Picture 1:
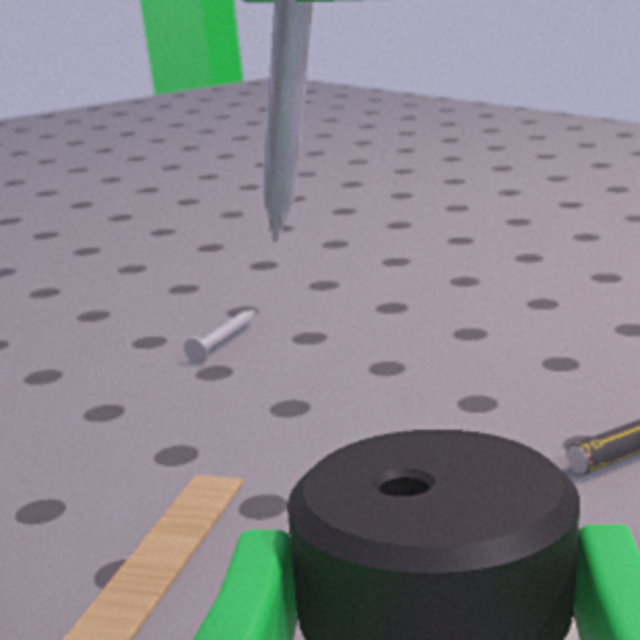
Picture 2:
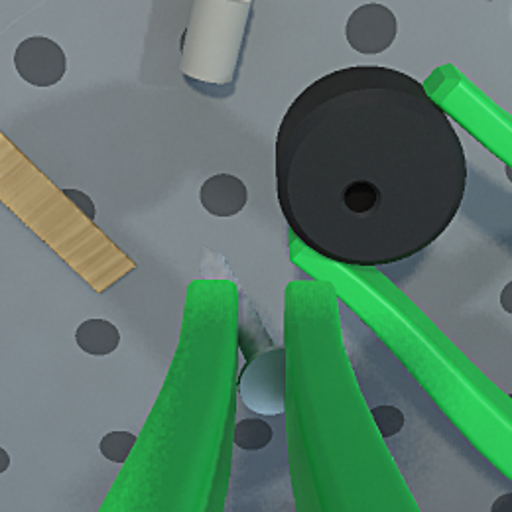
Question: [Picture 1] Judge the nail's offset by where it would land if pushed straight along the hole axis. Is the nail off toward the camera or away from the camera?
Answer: away from the camera
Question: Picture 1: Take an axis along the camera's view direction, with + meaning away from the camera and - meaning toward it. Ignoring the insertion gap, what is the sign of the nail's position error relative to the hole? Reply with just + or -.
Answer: +
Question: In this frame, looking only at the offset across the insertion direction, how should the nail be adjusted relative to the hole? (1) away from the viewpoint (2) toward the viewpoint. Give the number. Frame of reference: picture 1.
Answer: 2
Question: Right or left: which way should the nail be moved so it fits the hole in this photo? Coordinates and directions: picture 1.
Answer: right
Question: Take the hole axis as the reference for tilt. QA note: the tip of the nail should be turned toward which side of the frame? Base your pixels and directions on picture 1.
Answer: Right
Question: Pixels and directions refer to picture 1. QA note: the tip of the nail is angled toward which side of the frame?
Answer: Left
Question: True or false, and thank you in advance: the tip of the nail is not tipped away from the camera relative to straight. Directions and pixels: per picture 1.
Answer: False
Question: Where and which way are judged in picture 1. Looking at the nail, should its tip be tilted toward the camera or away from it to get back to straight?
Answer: toward
